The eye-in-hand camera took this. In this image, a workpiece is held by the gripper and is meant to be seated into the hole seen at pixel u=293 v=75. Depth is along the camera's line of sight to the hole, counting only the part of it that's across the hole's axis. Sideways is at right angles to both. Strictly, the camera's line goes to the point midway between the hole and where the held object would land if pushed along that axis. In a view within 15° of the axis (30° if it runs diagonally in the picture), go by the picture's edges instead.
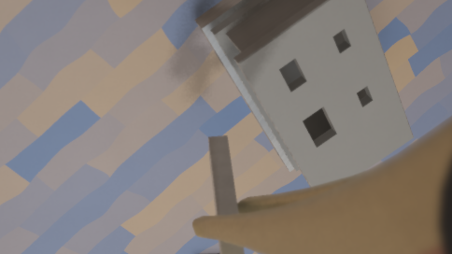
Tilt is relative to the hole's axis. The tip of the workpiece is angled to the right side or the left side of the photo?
It is angled to the right side.
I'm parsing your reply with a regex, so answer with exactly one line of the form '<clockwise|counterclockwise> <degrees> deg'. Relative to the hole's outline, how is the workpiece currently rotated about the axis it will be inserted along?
clockwise 25.2 deg
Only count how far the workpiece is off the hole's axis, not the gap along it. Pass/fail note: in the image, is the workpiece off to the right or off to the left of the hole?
Off to the left
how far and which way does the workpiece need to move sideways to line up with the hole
32.8 mm right
